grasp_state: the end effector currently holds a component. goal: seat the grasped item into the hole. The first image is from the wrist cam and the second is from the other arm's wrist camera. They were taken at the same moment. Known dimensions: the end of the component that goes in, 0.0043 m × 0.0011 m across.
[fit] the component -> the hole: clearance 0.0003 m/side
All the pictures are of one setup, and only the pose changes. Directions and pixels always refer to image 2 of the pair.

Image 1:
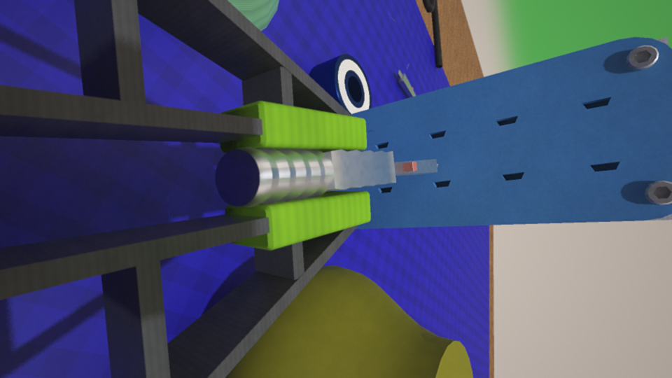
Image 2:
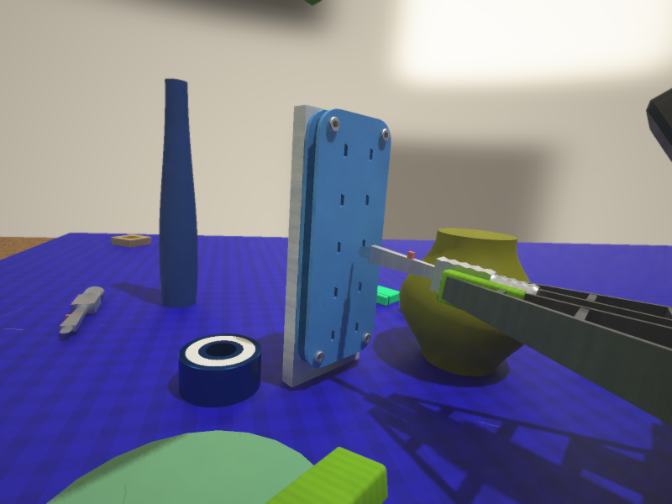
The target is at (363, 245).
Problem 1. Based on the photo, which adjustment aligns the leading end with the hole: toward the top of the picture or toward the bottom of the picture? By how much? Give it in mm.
Up, 2.4 mm
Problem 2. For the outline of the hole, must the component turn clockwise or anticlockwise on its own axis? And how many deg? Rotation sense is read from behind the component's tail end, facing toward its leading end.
Anticlockwise, 1°
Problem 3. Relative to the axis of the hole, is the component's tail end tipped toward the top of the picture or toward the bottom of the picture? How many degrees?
Down, 3°
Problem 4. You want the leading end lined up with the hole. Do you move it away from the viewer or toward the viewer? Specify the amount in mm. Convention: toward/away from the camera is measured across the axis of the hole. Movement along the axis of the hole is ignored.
Away, 4.5 mm
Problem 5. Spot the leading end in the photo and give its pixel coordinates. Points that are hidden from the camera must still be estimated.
(359, 250)

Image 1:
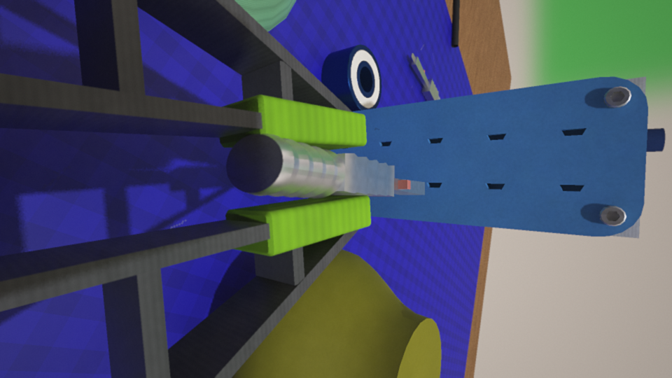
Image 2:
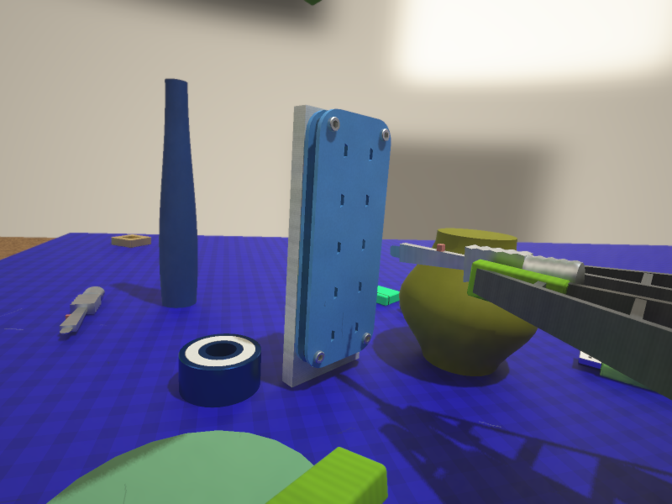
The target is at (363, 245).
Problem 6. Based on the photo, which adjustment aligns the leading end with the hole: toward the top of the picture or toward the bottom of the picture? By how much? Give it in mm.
Down, 0.3 mm
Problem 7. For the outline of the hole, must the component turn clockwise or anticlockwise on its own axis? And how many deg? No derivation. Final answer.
Clockwise, 2°
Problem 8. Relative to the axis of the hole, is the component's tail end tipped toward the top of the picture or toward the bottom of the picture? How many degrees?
Up, 3°
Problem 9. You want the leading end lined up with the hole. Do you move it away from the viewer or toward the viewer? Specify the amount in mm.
Toward, 1.1 mm
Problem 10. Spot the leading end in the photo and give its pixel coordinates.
(390, 250)
